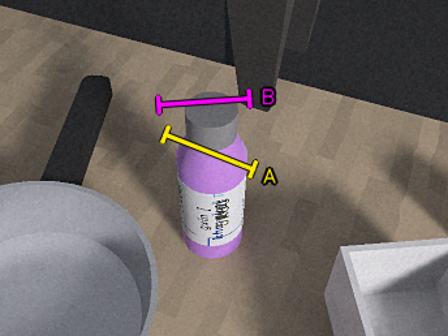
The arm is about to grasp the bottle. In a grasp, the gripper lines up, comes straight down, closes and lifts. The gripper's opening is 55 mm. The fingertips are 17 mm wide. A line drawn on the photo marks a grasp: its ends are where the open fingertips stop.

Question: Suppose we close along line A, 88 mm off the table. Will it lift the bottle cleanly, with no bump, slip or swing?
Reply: Yes.
